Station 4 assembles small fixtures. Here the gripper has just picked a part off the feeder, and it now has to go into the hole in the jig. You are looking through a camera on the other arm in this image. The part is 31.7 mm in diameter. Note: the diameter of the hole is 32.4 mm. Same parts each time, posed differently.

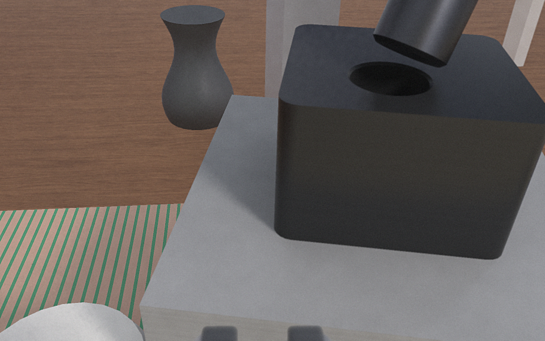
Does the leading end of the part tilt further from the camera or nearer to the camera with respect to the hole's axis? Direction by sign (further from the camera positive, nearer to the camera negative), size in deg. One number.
-24.5
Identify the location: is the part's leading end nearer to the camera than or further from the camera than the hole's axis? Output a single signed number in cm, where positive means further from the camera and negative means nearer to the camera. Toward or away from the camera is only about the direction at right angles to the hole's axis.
0.34

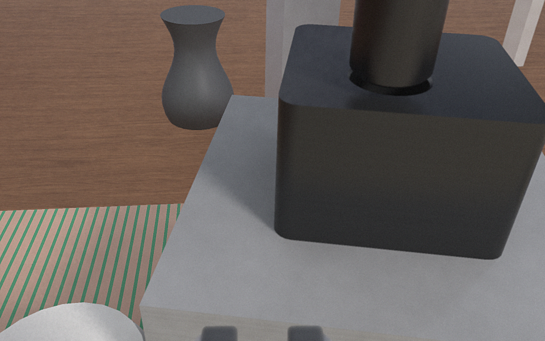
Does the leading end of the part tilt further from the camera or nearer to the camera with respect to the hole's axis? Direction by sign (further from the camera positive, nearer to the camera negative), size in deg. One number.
8.5
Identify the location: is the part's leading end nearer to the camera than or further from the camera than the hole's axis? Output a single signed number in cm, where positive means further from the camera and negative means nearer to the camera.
-1.00

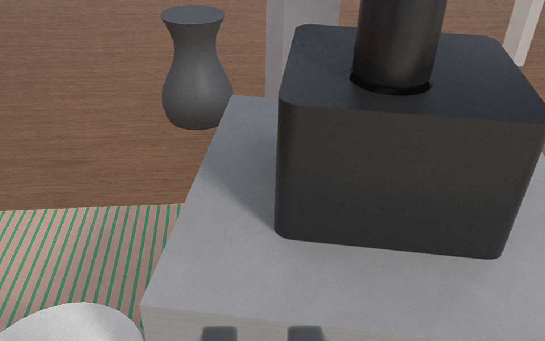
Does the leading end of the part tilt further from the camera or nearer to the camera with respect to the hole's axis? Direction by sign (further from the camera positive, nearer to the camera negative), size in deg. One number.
0.0
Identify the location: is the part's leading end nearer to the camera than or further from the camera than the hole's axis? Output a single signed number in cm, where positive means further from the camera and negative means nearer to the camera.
0.00

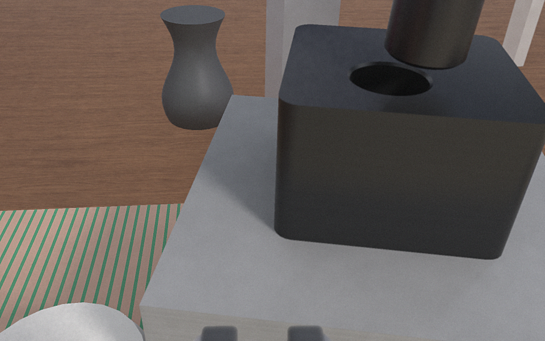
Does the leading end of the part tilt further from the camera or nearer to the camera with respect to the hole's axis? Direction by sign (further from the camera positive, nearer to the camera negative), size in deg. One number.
2.1

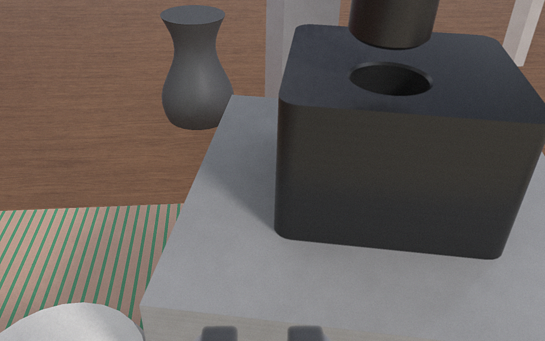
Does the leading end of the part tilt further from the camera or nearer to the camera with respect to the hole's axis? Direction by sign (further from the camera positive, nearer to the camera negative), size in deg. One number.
5.0
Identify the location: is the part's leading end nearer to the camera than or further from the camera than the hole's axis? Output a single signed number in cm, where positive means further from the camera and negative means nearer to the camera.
-0.16

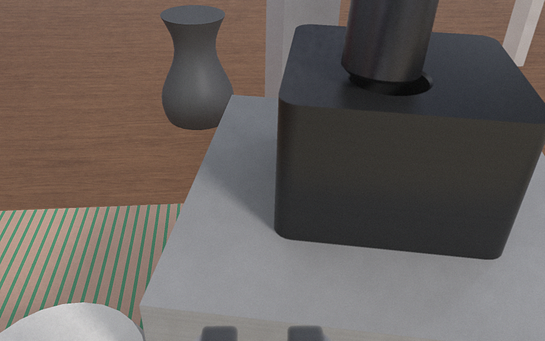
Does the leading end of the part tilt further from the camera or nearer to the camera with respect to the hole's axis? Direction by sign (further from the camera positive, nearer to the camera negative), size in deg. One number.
-5.2
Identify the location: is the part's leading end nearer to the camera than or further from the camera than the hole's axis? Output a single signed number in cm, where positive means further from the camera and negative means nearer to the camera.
-0.53

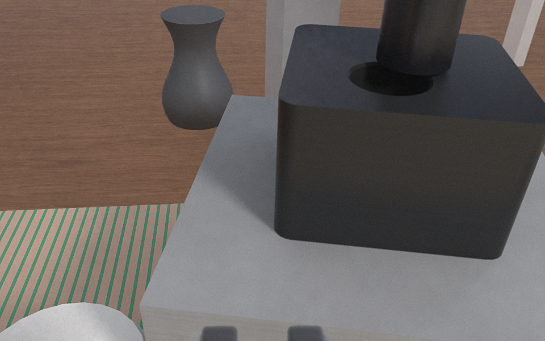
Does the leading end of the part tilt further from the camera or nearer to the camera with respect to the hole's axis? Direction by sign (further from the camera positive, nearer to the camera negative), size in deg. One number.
-0.1
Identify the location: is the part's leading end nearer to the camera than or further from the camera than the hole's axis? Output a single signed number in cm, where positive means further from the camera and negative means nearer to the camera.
1.70

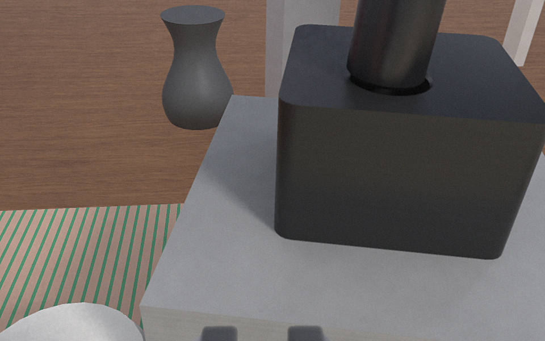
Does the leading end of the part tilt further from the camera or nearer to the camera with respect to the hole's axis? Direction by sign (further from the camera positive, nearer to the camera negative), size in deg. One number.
-1.3
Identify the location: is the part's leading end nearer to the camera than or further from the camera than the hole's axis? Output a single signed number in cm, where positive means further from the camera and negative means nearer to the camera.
-0.11
